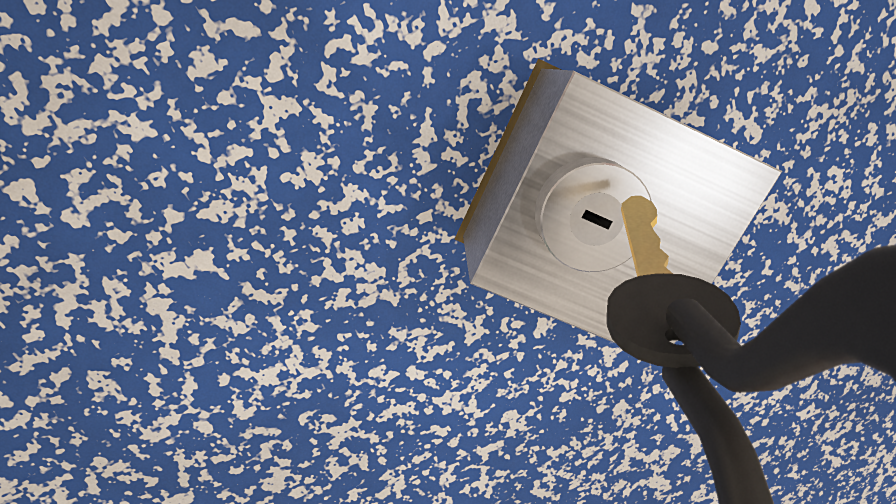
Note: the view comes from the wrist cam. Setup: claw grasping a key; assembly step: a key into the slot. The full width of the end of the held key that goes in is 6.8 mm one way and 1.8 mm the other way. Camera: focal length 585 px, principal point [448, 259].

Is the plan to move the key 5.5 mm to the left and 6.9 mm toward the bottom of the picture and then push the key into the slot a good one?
Not yet. Swing the key's back end 8° to the right and 17° toward the top of the picture, pivoting on its tip. Twist it 30° clockwise, as seen from its back end. Then make that move, and guide it straight in.
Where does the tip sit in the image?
[635, 199]
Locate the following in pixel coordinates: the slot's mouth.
[597, 219]
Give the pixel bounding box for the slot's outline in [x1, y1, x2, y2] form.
[581, 209, 612, 229]
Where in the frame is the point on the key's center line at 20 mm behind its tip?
[651, 251]
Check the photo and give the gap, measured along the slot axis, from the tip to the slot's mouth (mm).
9.1 mm
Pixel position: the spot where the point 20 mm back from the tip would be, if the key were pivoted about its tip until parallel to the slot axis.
[671, 223]
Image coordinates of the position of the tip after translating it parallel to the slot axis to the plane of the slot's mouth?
[623, 190]
